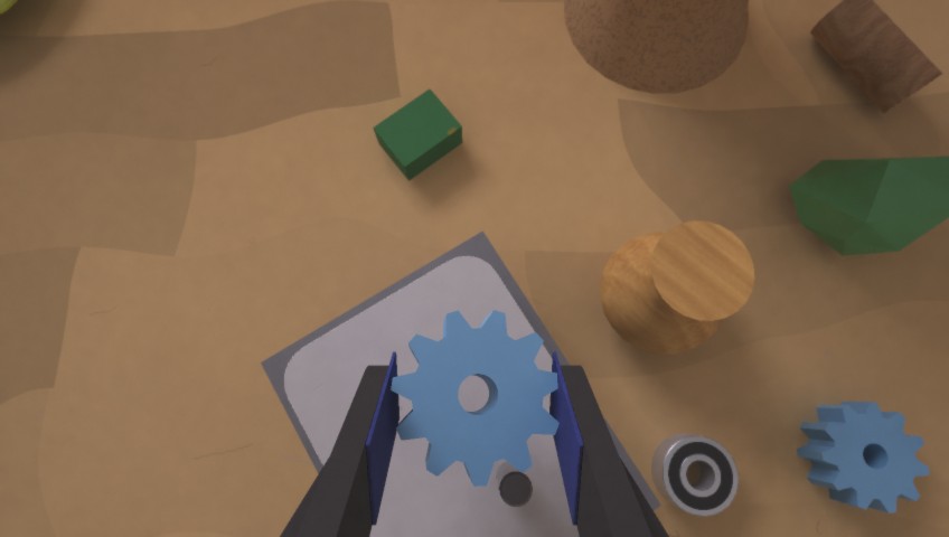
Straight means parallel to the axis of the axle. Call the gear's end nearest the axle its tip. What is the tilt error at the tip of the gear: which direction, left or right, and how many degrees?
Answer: Left, 6°
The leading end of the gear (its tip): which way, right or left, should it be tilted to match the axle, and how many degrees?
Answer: Right, 6°
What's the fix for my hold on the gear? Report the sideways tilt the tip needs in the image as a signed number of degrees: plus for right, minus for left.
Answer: 6°
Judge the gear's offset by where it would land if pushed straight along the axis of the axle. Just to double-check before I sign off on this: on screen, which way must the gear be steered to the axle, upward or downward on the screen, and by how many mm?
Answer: Downward, 22 mm
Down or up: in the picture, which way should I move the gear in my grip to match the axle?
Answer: down
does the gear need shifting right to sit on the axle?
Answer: yes
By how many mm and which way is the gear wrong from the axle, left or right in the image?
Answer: 10 mm left
